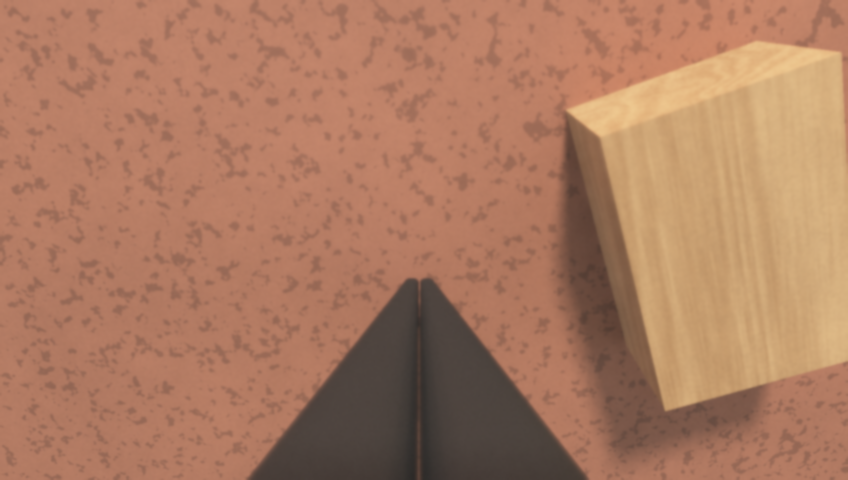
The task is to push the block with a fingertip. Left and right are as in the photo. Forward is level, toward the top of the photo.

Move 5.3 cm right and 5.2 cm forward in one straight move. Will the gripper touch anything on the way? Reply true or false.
true

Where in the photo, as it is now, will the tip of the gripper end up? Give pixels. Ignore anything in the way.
(734, 48)

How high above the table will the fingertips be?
0.5 cm
